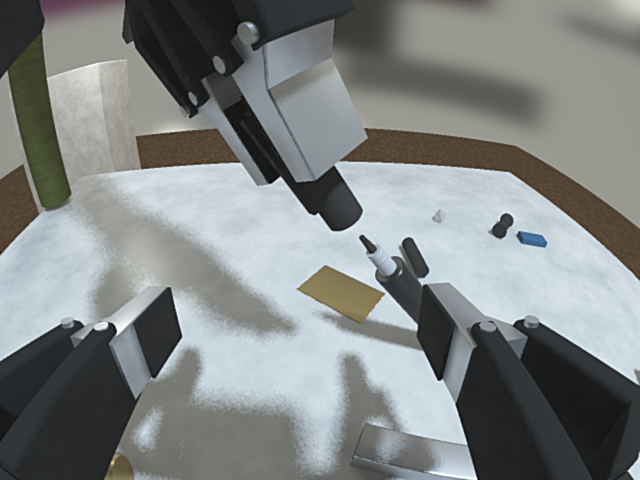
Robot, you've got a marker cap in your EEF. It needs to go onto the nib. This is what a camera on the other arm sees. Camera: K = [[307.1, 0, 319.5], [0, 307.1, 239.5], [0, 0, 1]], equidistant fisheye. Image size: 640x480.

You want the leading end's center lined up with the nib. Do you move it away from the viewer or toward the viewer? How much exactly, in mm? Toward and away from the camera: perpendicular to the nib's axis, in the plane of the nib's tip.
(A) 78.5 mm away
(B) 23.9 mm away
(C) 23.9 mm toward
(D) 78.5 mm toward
B
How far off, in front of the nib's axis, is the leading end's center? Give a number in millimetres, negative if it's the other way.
23.9
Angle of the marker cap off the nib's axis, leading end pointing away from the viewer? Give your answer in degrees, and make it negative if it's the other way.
-1.0
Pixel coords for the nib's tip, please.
[361, 236]
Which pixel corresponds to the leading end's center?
[346, 218]
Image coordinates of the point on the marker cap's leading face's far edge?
[340, 212]
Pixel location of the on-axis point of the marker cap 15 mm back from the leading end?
[321, 183]
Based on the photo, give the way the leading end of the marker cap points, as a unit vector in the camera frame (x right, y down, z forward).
[0.54, 0.69, 0.49]
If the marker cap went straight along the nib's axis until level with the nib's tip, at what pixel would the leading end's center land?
[384, 263]
